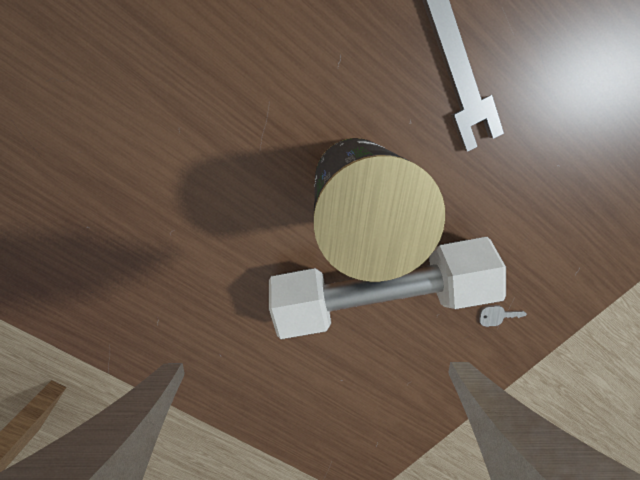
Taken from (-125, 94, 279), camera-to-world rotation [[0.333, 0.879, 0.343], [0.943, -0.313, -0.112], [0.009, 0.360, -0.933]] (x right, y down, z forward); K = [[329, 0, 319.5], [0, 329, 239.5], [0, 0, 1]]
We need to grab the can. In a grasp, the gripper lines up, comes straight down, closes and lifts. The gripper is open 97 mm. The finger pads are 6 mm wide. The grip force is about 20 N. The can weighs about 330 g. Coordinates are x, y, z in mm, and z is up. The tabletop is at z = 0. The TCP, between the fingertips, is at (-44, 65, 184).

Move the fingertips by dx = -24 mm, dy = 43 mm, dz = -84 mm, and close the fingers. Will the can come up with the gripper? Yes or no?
Yes

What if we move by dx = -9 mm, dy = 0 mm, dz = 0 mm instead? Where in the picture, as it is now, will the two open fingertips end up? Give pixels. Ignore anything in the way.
(171, 349) and (444, 347)

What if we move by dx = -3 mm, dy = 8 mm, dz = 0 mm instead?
(199, 357) and (468, 356)
